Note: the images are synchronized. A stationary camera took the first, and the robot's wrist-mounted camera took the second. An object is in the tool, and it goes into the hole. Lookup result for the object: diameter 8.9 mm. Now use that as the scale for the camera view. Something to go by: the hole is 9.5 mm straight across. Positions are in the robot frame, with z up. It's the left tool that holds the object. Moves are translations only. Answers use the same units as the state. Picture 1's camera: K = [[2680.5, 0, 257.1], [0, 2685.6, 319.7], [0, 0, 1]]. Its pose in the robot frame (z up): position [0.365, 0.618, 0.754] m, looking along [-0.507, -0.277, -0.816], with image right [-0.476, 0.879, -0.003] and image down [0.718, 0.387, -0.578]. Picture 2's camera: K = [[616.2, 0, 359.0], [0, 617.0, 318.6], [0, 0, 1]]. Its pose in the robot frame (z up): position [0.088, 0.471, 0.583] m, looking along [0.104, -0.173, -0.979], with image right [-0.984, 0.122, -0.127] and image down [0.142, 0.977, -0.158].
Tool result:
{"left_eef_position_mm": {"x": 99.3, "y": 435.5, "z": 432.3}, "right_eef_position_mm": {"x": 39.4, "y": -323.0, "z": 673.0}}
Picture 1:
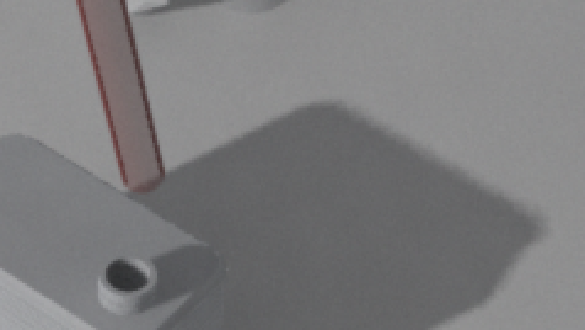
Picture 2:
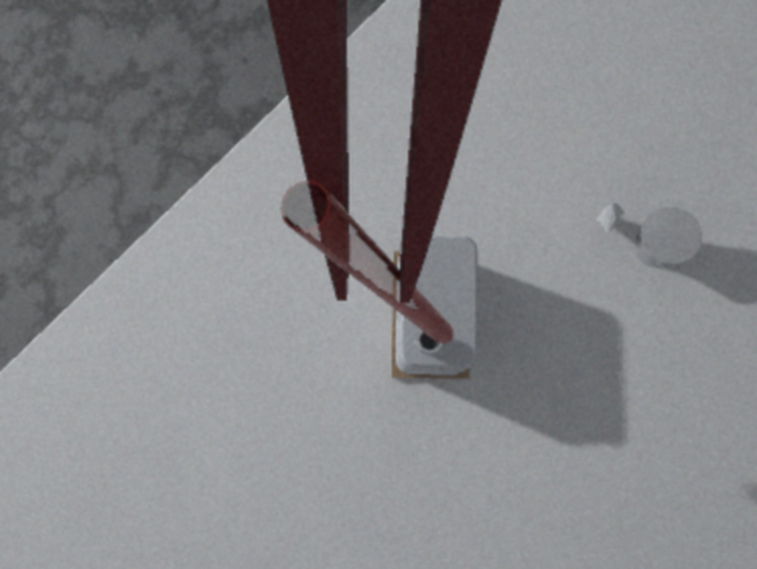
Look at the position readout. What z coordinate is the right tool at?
673.0 mm

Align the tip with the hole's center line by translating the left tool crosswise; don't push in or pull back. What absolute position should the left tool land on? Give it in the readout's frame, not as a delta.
{"x": 101.9, "y": 434.3, "z": 432.6}
